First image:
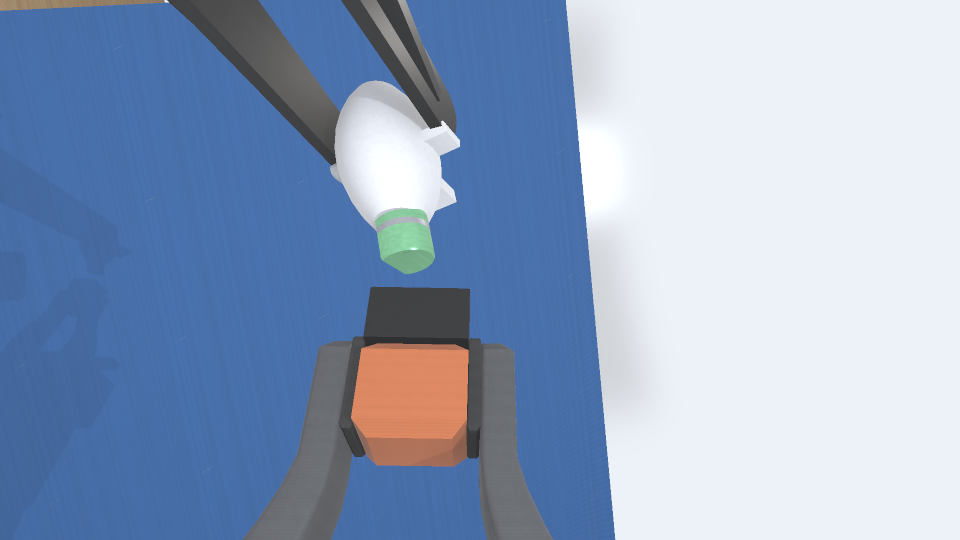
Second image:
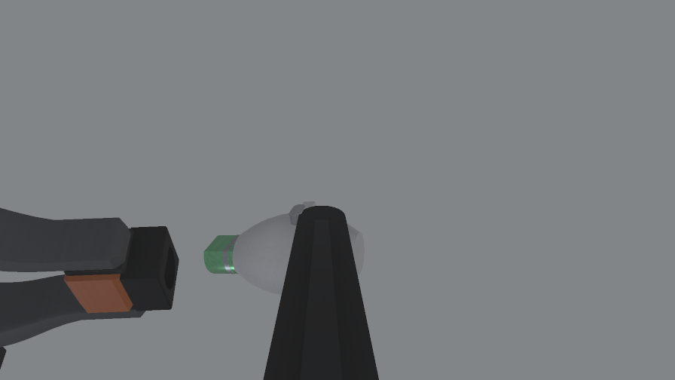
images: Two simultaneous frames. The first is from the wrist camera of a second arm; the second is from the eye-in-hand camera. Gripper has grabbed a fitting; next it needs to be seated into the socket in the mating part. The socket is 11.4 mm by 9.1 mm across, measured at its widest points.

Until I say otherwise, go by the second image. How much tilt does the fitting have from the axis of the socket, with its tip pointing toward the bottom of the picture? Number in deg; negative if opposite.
-2

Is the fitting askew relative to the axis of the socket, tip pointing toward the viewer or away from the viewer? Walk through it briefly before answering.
If it were straight, the fitting would be seen about 80° from end-on
It's seen about 63° from end-on
Its rear end leans 80 - 63 = 17° toward the viewer, so its tip points away from the viewer
So: away

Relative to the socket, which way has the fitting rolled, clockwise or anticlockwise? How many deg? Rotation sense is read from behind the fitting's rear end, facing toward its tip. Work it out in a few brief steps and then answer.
Across its tip, its midline runs from (209, 240) to (216, 266)
Matched to the socket, that would run from (207, 244) to (218, 261)
So it's rolled about 26° clockwise
So: clockwise, 26°

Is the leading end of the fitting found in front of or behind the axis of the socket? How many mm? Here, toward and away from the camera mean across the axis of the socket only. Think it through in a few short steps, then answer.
The second image: tip at (212, 253), socket at (169, 268)
The first image: tip at (407, 262), socket at (423, 312)
Let g be the gap along the axis, d the offset away from the second image's camera, and s the offset downward in the second image
s ≈ -3.4 mm
In the second image it looks 10.8 mm out along the axis: 0.97 g + 0.25 d = 10.8
In the first image it looks -3.7 mm across the axis (right is positive): 0.88 d + 0.47 s = -3.7
Solving: g = 11.7 mm, d = -2.4 mm
So: in front, 2.4 mm
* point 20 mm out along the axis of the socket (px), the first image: (430, 223)
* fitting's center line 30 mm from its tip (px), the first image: (384, 133)
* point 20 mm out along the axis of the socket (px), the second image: (246, 264)
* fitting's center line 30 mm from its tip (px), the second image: (323, 253)
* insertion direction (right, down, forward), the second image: [-1.00, 0.04, -0.03]
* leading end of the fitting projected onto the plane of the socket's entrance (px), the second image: (167, 255)
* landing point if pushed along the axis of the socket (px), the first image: (401, 316)

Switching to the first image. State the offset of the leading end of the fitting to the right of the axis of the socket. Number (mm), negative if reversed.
-3.6

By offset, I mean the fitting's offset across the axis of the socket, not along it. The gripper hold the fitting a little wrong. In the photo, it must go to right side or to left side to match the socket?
Right side
